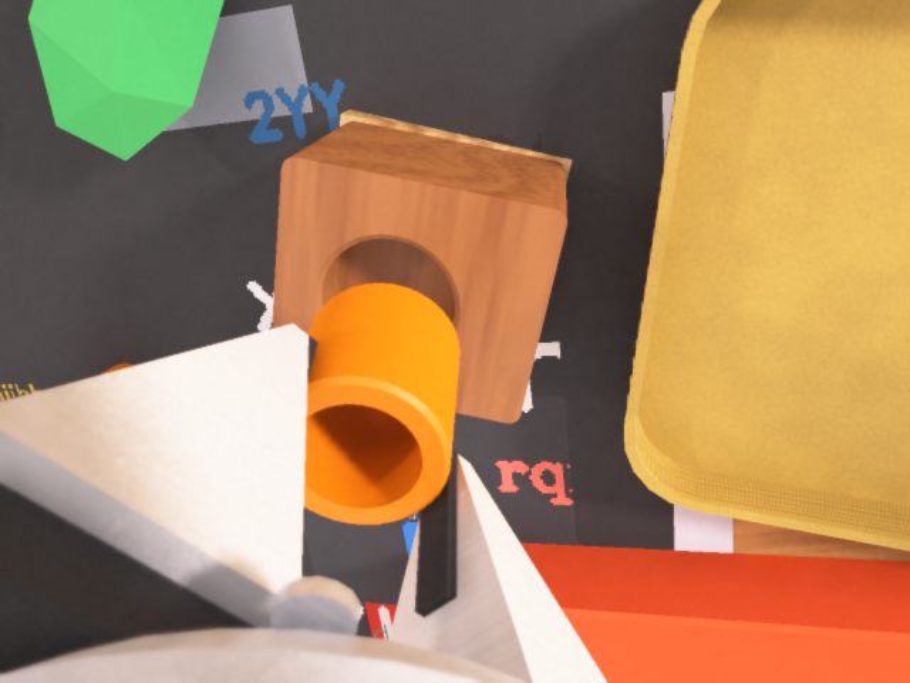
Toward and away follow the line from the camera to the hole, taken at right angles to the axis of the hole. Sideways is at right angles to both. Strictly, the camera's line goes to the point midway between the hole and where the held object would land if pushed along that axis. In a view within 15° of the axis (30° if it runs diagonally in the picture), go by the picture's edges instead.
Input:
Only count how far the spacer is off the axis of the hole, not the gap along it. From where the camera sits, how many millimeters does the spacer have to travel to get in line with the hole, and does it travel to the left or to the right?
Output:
3.3 mm, to the left
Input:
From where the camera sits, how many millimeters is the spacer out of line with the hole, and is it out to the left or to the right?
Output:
3.3 mm, to the right
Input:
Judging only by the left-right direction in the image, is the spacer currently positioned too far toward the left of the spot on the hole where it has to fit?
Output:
No
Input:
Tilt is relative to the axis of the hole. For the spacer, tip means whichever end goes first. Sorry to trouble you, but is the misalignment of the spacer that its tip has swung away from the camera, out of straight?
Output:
No
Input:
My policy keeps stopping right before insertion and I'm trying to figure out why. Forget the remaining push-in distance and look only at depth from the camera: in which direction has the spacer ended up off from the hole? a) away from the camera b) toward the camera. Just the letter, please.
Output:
b
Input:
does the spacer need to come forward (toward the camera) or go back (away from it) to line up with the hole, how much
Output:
back, 3.2 mm
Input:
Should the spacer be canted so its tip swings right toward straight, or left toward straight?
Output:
Right
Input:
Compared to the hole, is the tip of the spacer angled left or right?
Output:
Left.
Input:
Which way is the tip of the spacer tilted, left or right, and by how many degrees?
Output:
Left, 6.0 degrees
